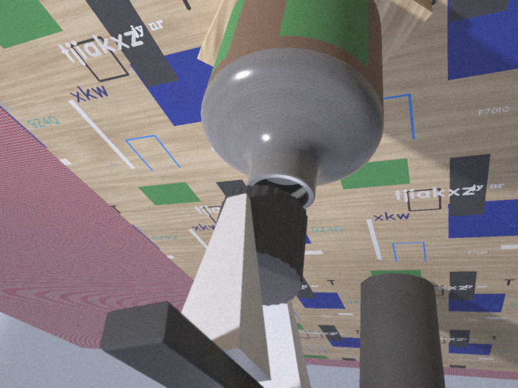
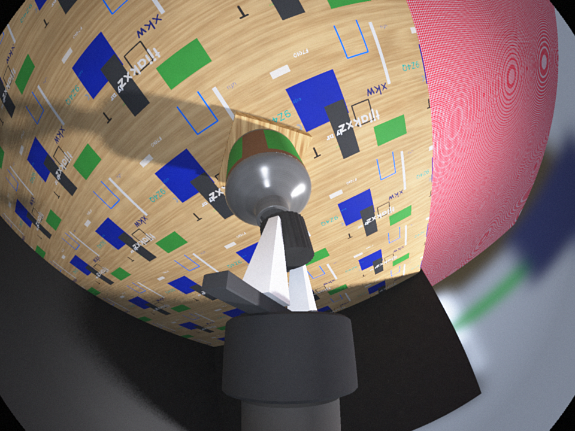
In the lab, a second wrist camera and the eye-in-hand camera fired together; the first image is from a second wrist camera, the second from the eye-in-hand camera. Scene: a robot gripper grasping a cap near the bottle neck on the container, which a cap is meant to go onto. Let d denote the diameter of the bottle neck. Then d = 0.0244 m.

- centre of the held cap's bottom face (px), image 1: (263, 215)
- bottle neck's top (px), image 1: (280, 195)
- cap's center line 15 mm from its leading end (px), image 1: (257, 251)
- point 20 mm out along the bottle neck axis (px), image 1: (272, 246)
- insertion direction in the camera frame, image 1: [0.15, -0.82, 0.56]
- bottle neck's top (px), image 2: (274, 219)
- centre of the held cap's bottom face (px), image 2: (282, 225)
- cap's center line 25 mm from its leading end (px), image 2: (289, 259)
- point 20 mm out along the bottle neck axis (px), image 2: (278, 241)
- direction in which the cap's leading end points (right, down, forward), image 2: [-0.19, -0.77, 0.61]
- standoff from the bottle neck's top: 8.5 mm
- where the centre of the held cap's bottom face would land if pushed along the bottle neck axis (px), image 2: (280, 217)
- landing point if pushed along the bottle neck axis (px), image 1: (267, 195)

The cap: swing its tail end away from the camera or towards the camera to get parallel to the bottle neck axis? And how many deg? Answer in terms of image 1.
away, 9°

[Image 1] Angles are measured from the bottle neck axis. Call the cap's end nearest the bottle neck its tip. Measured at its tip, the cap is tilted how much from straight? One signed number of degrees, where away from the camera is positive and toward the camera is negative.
+9°

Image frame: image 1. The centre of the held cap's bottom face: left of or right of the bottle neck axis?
left

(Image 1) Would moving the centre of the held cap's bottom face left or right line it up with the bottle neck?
right

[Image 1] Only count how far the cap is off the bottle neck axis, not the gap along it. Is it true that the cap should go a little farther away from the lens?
No

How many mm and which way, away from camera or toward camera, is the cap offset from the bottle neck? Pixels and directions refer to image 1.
1.6 mm away from the camera.

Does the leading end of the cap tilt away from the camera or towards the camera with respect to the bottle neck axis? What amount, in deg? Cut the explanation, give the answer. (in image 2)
towards, 9°

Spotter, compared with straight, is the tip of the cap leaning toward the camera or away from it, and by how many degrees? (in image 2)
Toward the camera, 9°
